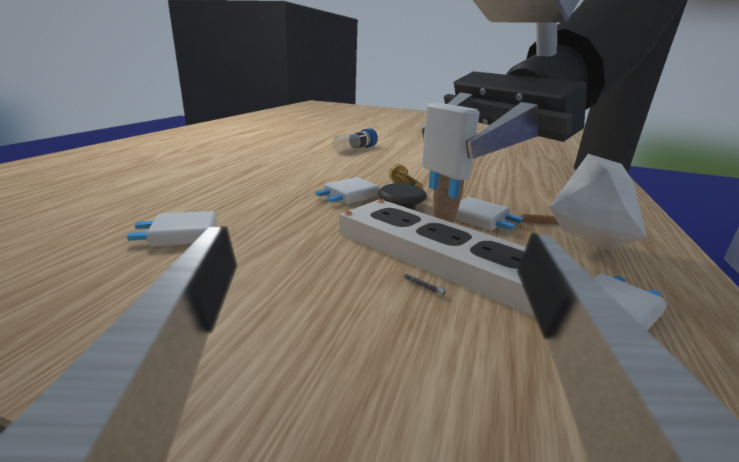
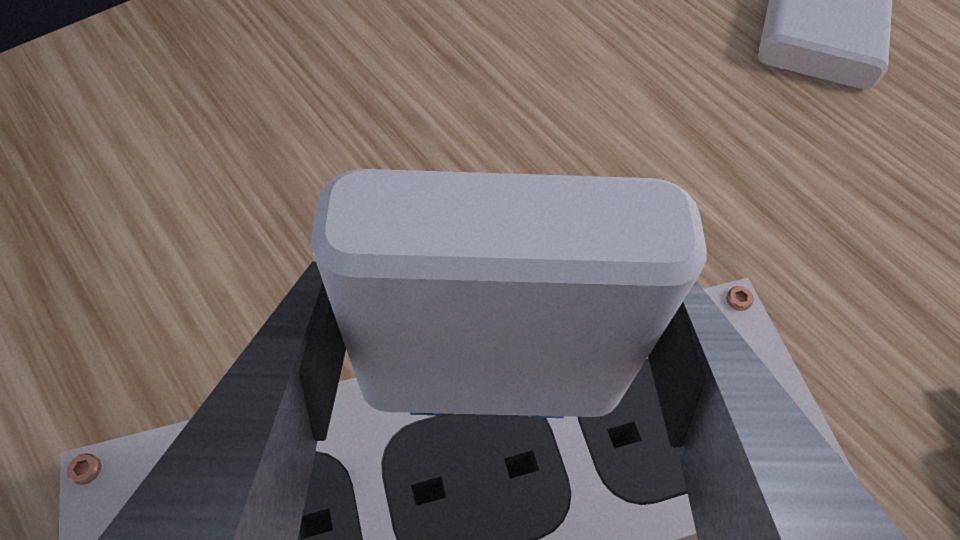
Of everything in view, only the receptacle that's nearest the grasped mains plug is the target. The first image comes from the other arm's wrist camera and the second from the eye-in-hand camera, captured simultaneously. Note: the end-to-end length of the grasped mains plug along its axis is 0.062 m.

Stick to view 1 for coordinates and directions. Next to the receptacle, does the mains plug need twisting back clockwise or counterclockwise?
counterclockwise
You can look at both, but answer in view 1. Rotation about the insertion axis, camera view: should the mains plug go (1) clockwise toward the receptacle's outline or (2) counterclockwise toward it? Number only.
2
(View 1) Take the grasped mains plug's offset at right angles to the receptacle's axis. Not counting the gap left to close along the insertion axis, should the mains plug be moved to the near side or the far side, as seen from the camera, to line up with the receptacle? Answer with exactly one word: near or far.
far
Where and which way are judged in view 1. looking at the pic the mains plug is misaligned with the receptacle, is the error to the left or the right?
to the left
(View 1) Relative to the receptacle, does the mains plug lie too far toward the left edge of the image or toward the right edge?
It lies too far toward the left edge.
